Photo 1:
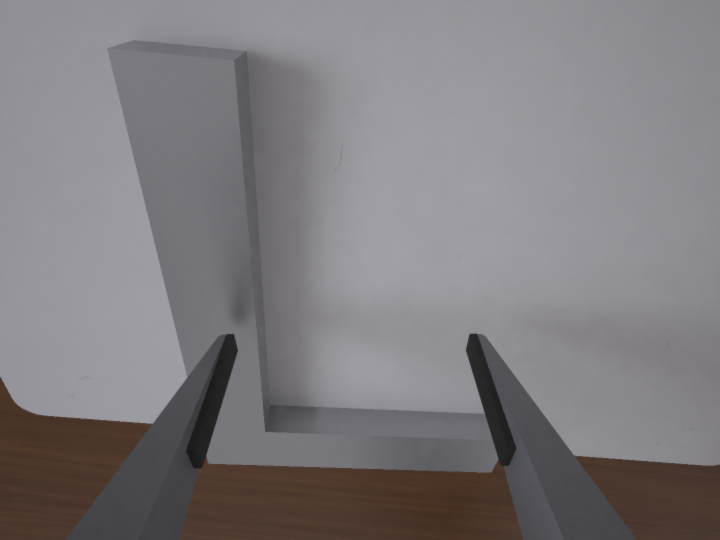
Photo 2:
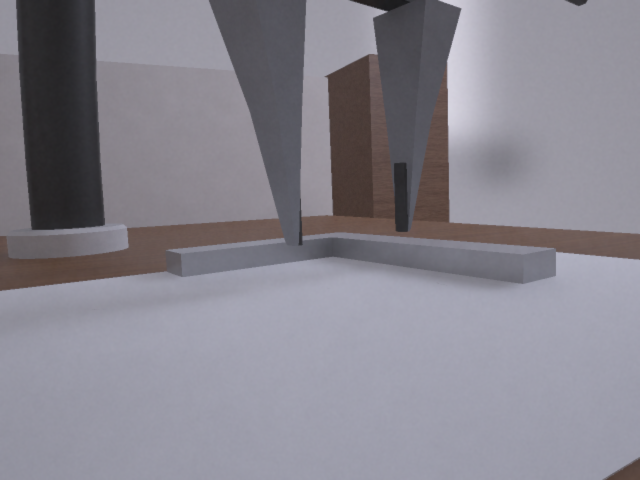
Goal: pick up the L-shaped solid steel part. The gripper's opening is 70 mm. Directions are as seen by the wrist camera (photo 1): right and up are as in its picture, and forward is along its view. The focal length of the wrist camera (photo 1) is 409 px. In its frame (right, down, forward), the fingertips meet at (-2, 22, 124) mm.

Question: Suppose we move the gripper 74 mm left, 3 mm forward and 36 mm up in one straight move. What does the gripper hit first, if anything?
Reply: The L-shaped solid steel part
